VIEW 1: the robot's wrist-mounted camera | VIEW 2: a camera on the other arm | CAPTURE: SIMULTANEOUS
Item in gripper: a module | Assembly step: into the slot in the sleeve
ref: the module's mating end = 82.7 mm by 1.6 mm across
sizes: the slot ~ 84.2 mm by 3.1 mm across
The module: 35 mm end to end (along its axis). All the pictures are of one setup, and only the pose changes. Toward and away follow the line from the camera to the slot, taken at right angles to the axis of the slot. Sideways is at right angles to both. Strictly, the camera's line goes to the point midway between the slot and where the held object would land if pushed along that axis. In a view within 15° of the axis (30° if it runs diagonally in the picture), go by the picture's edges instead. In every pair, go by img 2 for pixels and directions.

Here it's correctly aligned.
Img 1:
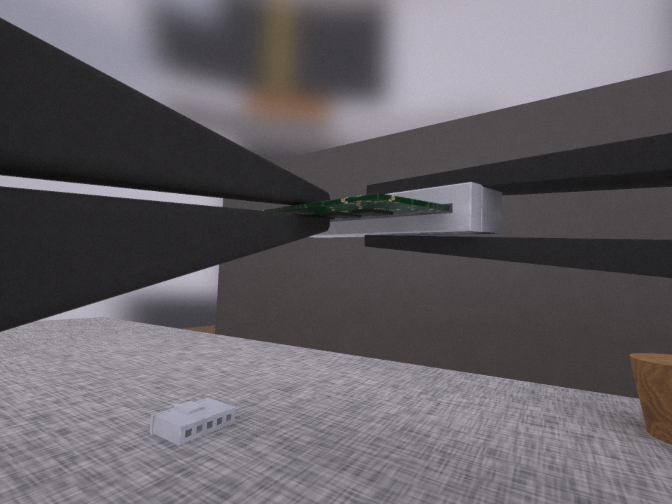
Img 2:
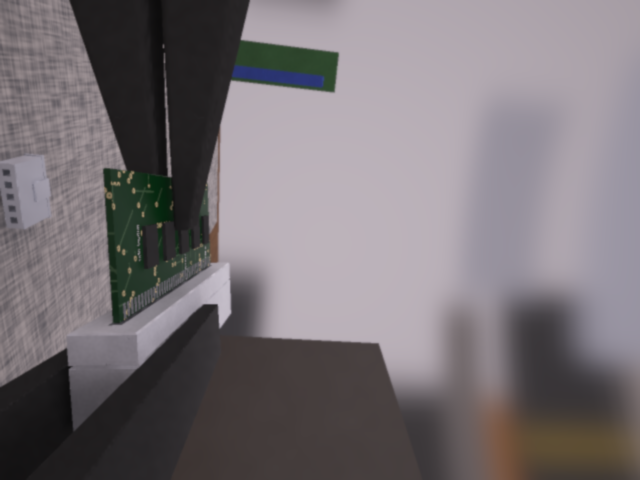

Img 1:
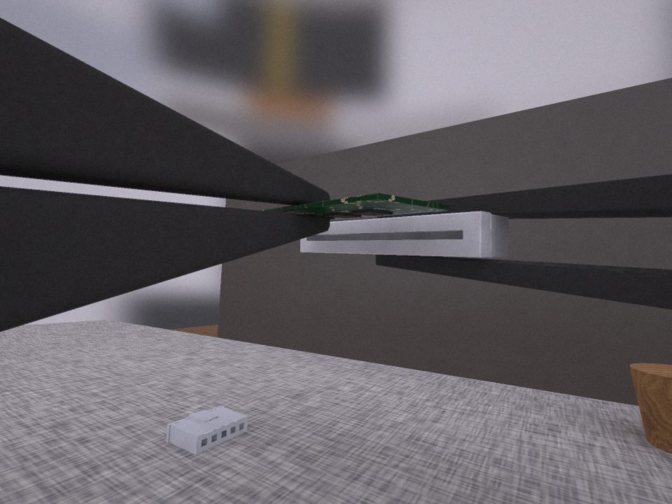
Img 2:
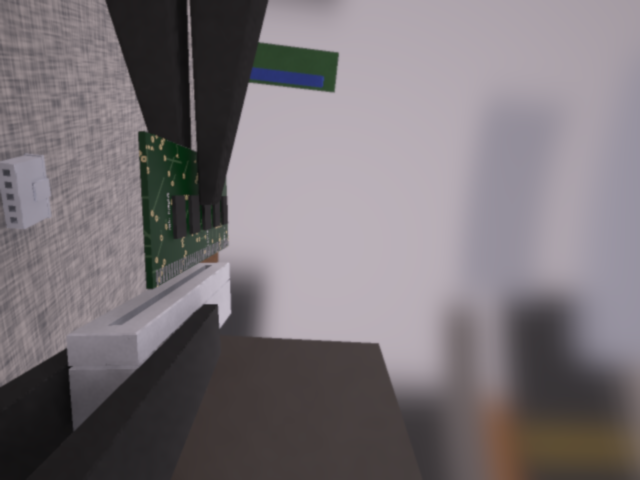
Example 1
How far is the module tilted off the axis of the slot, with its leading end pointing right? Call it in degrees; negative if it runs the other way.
0
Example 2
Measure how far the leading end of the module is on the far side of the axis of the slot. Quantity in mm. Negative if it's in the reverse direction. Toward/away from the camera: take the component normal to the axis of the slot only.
-2.8
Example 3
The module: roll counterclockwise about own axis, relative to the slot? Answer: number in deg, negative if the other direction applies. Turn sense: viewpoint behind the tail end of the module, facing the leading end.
0
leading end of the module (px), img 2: (200, 261)
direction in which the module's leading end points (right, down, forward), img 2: [0.00, 0.99, 0.11]

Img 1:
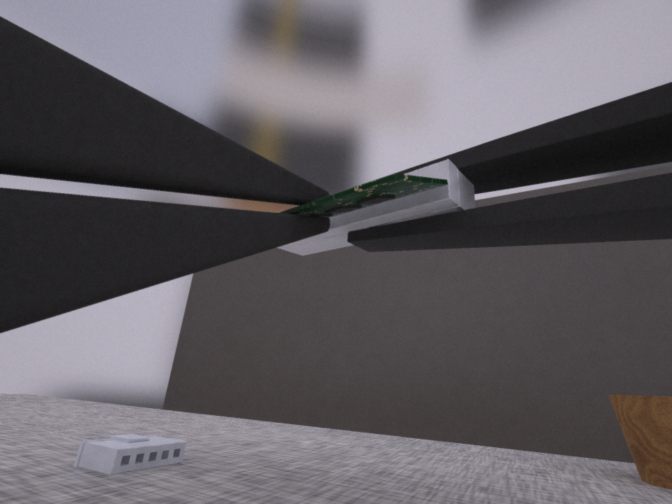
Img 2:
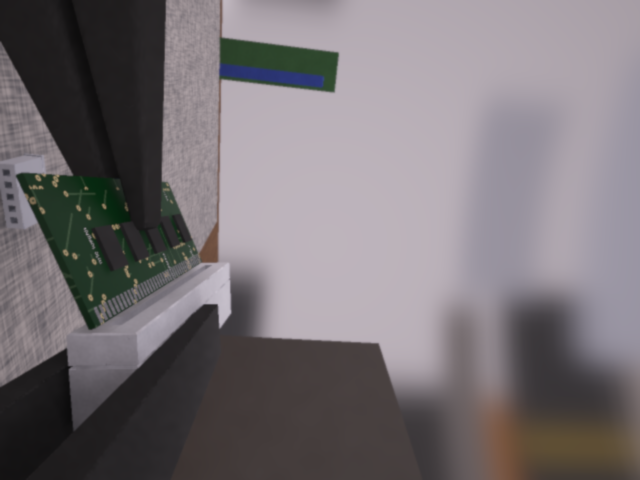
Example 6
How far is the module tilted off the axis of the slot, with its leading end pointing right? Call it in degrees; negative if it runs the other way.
20
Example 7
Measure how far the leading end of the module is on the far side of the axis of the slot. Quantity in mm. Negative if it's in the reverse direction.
-5.6
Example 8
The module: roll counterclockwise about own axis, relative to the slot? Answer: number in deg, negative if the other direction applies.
0
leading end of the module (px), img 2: (163, 285)
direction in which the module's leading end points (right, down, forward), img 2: [0.35, 0.93, 0.13]

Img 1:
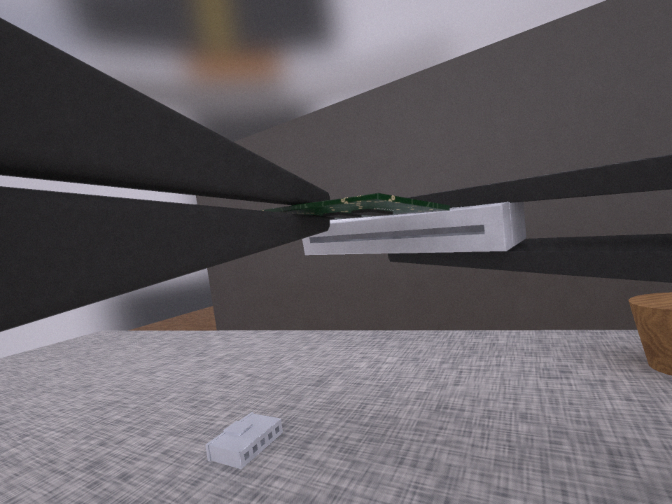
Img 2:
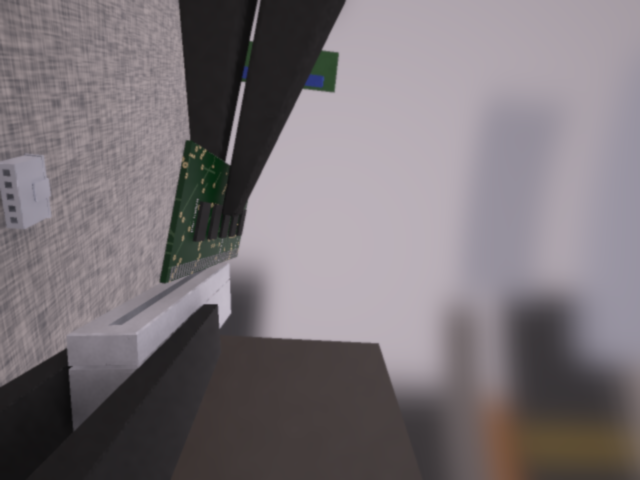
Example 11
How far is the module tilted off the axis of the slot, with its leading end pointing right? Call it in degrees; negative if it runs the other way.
-12
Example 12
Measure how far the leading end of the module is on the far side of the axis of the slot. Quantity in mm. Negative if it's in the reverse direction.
3.1
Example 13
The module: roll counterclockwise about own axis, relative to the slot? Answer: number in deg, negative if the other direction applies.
-2
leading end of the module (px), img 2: (209, 266)
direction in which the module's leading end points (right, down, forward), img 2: [-0.20, 0.98, 0.04]
